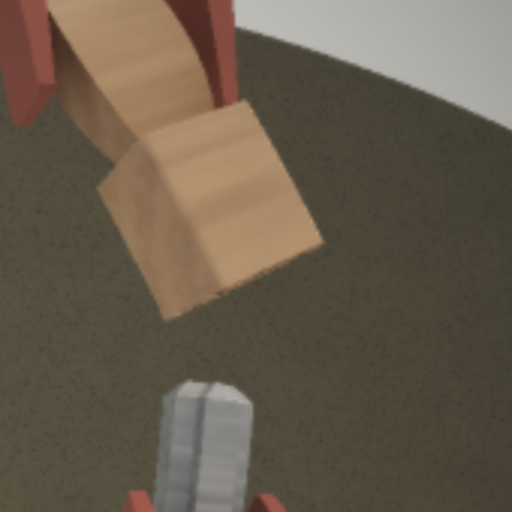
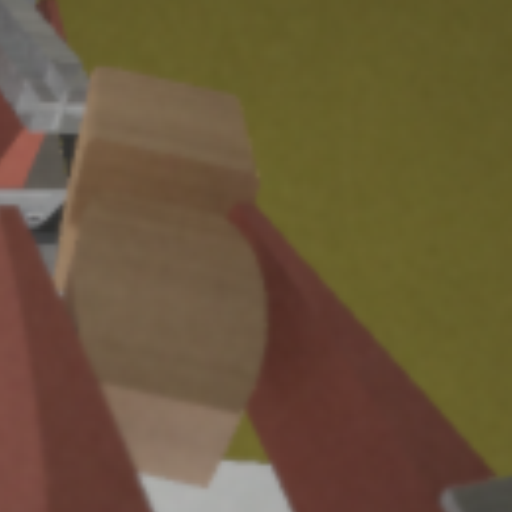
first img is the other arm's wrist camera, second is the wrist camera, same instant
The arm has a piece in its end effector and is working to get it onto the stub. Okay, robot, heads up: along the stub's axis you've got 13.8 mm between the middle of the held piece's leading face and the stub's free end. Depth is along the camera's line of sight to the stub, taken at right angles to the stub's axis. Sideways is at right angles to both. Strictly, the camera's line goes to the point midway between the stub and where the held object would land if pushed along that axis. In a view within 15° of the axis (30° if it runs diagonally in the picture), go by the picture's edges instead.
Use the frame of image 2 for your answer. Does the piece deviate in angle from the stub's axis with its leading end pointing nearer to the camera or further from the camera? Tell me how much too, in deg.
Further, 26 degrees

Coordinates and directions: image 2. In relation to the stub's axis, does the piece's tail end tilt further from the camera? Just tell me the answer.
No

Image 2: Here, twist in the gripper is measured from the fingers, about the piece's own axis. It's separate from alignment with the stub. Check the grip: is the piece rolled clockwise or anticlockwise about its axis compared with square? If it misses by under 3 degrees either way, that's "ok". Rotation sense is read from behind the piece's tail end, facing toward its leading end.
ok

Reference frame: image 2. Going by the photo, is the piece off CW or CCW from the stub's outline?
It's off 6° CCW.

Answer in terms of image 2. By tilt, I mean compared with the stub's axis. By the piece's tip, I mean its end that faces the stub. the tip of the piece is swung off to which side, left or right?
right

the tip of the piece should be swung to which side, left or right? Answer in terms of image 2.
left

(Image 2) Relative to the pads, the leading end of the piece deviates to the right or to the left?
Right

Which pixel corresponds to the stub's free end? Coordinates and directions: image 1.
(209, 383)

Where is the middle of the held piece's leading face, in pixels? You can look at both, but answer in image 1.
(243, 284)

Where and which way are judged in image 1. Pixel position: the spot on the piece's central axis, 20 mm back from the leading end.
(172, 149)

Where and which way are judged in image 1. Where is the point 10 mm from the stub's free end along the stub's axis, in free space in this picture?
(213, 304)

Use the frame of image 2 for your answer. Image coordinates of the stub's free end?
(61, 106)

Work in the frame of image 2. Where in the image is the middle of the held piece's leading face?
(152, 149)

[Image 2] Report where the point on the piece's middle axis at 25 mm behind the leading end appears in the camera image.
(154, 257)

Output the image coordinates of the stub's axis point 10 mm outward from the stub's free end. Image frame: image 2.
(94, 149)

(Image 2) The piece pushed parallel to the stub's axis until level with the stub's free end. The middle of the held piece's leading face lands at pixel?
(102, 89)

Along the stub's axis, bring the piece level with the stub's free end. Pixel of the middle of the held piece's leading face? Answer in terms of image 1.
(238, 388)

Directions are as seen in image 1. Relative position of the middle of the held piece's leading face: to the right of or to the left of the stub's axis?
Right
